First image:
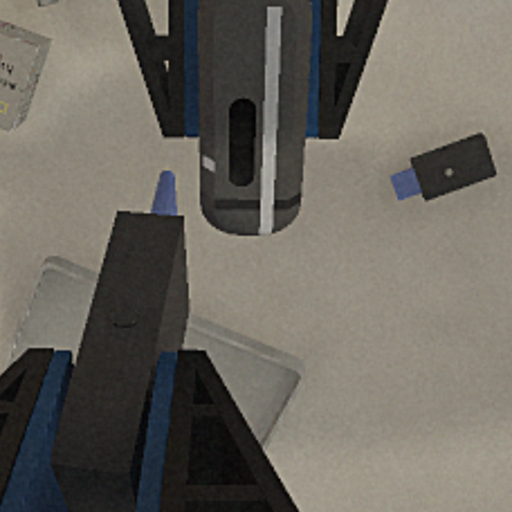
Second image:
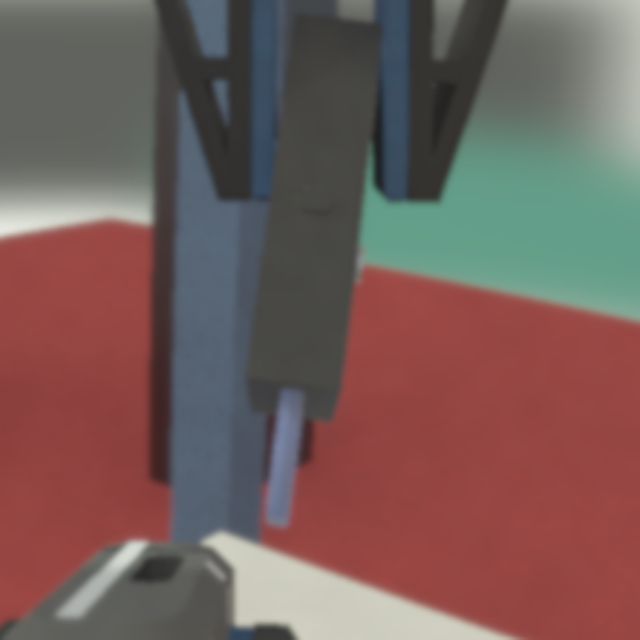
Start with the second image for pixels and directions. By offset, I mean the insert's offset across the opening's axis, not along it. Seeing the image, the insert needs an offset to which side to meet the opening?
The left
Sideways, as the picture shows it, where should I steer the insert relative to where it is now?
Further left
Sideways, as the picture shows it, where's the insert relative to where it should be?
Too far right
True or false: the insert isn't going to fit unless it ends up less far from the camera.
True
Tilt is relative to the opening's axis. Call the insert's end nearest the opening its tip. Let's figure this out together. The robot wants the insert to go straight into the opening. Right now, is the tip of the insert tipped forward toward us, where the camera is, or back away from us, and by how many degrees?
Forward toward us, 11 degrees.
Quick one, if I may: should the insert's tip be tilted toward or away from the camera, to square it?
Away
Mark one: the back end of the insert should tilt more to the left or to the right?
left
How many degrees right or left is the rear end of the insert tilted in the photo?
8° right.
